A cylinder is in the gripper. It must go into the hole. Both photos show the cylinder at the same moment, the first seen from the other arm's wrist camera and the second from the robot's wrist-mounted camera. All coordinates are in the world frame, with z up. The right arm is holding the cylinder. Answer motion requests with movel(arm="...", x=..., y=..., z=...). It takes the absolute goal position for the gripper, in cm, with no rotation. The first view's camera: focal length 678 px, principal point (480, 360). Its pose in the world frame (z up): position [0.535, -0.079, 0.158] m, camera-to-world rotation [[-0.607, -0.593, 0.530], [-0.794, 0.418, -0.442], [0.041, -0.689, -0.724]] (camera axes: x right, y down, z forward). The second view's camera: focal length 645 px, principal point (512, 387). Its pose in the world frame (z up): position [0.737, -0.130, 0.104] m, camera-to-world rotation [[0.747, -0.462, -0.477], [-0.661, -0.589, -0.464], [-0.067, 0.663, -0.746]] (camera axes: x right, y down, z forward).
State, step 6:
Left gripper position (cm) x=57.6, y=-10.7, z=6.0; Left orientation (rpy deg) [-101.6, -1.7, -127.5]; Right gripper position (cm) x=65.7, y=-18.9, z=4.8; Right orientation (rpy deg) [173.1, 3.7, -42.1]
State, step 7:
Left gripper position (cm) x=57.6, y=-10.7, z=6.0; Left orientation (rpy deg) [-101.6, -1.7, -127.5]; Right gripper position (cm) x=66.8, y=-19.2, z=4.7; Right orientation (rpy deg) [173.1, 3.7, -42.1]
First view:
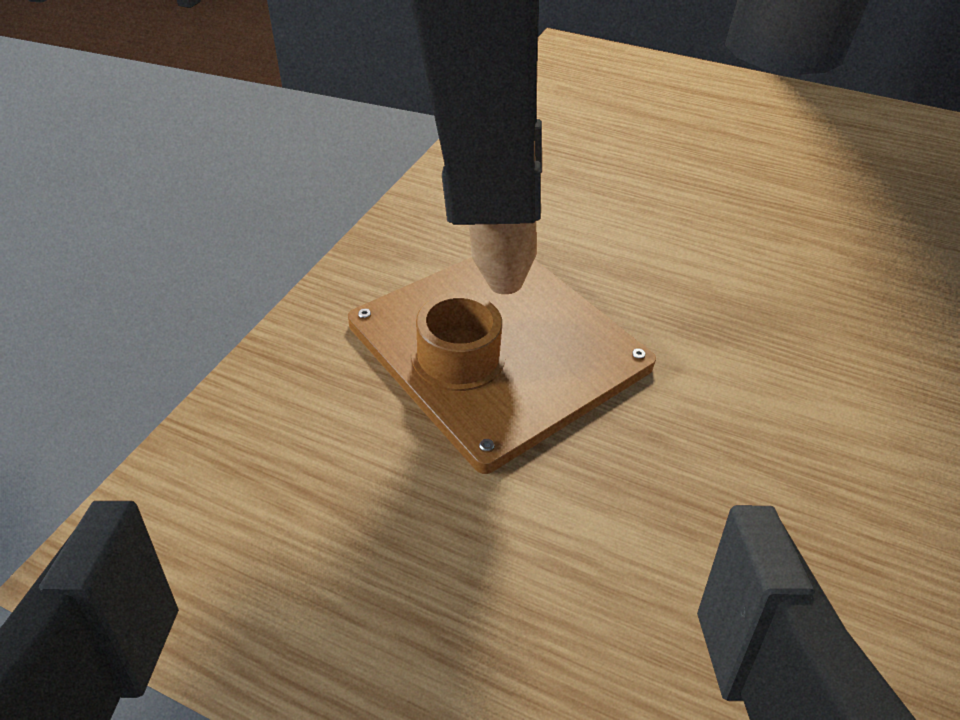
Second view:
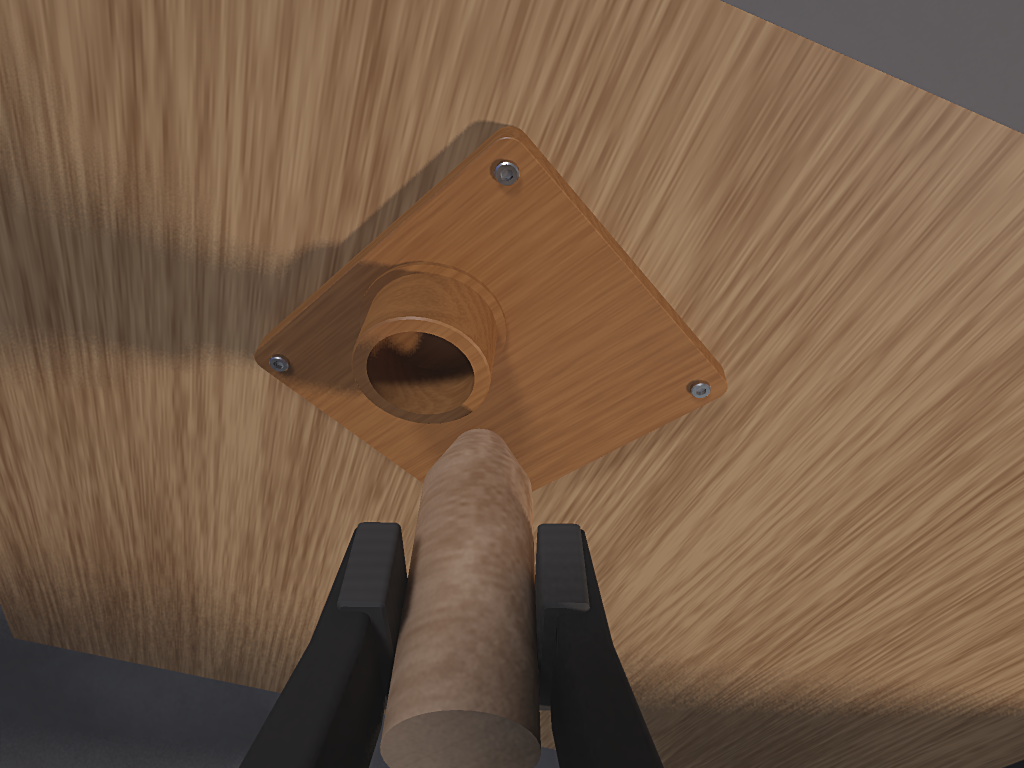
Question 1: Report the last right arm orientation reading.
[173.1, 3.7, -42.1]
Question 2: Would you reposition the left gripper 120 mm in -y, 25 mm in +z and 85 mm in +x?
movel(arm="left", x=66.1, y=-22.7, z=8.5)
